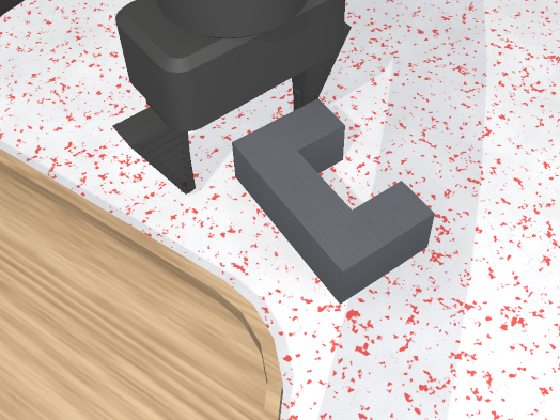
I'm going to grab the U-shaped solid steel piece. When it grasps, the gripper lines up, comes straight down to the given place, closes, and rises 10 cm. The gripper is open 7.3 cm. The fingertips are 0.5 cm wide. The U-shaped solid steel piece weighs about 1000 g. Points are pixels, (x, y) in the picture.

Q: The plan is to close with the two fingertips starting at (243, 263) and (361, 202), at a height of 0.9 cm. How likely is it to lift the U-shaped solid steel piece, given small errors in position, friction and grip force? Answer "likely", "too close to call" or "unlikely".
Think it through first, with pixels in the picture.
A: Way in: clear.
The fingers overlap it by 2.1 cm from their tips.
Width at the pads: 2.5 cm
Once gripped, the pads press on it head-on.
Weight: about 1000 g
Center of mass: (321, 198), 1.4 cm horizontally from the middle of where it's gripped
The pads can hold that.
Answer: likely
